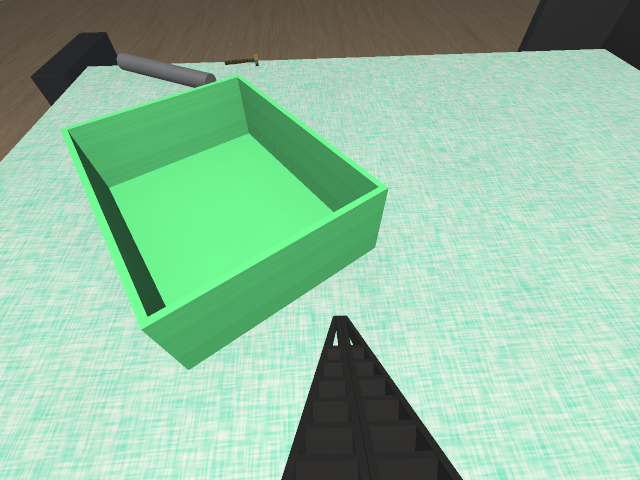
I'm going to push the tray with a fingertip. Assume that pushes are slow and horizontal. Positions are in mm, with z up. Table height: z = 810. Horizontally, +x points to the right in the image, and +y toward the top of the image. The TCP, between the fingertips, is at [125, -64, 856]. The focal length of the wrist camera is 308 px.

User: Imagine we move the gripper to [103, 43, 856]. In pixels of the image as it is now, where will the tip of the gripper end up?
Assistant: [299, 170]

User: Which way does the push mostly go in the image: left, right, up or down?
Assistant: up

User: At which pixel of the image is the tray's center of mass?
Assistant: [222, 198]

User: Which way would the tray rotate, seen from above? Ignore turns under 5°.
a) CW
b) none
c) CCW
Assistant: c

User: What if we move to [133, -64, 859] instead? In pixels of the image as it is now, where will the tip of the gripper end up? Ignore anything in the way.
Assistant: [356, 318]

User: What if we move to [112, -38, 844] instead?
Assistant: [313, 284]

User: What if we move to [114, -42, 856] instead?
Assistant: [315, 279]

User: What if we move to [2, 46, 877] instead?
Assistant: [138, 141]

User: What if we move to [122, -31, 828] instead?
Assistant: [330, 287]

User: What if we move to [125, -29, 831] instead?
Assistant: [335, 281]

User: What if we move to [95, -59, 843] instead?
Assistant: [278, 322]
